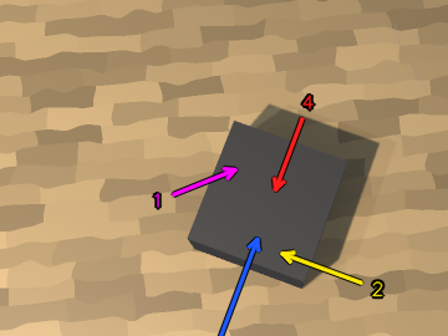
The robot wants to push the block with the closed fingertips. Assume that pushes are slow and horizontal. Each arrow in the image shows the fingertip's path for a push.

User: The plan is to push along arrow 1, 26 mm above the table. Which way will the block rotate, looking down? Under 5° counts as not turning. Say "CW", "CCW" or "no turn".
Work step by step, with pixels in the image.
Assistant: The push goes from (173, 194) to (235, 169).
In the image, it goes mostly right.
The center of mass is at (268, 206).
The push's line passes above the center of mass.
Pushing right, above the center of mass, turns it clockwise.
Answer: CW
